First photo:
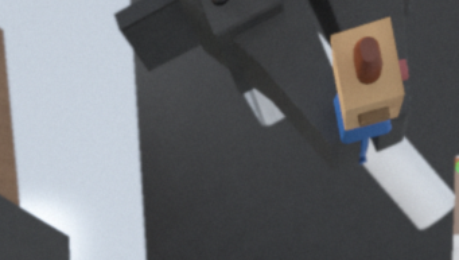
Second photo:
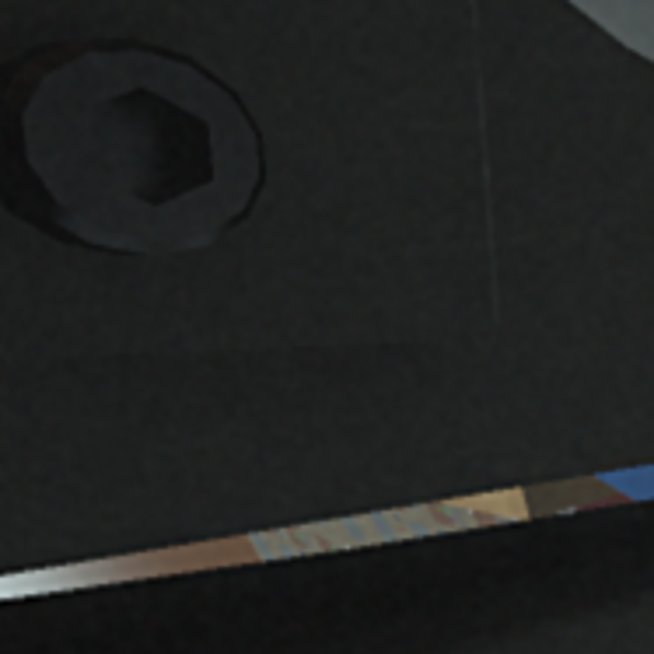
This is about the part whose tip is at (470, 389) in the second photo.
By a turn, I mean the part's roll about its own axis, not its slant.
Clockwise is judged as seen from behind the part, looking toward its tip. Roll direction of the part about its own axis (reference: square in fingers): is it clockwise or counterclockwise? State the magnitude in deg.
Counterclockwise, 10 deg

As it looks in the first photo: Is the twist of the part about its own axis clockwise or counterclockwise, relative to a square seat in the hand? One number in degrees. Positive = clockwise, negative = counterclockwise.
10

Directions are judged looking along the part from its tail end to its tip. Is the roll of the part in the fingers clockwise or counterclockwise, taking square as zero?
Counterclockwise

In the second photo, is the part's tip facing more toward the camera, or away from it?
Away

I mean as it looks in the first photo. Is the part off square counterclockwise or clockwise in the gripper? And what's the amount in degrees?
Clockwise, 10 deg
